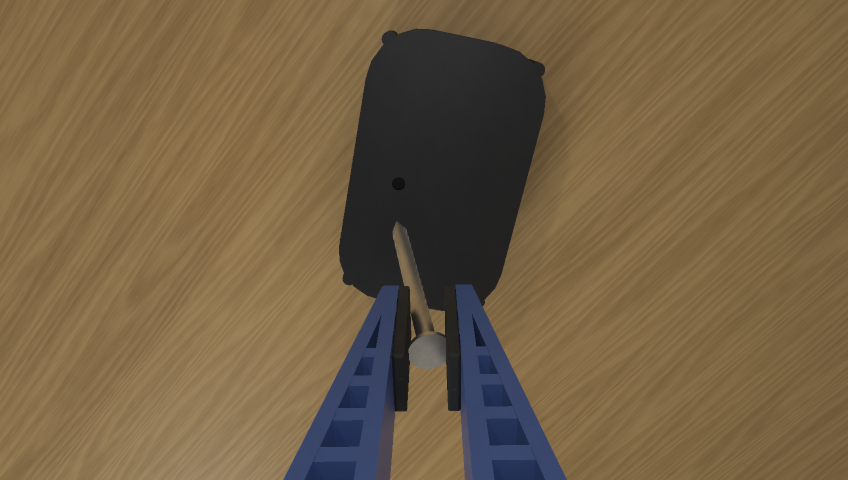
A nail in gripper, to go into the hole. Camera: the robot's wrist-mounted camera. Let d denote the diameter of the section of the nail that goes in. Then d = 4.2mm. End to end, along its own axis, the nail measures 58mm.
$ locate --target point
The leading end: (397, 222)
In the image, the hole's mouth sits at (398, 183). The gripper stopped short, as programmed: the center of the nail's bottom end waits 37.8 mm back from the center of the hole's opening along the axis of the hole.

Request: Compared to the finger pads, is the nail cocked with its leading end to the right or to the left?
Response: Left

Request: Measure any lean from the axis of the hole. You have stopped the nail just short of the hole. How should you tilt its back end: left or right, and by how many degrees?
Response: Left, 10°

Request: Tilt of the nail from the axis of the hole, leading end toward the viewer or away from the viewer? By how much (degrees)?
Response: Toward, 8°

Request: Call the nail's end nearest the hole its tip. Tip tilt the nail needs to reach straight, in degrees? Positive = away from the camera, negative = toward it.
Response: +8°

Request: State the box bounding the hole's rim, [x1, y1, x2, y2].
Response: [391, 177, 405, 190]

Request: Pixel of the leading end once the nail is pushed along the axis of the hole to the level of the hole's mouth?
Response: (400, 187)

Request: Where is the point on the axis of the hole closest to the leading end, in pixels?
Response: (394, 217)

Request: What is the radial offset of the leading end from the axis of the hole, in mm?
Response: 1.6 mm
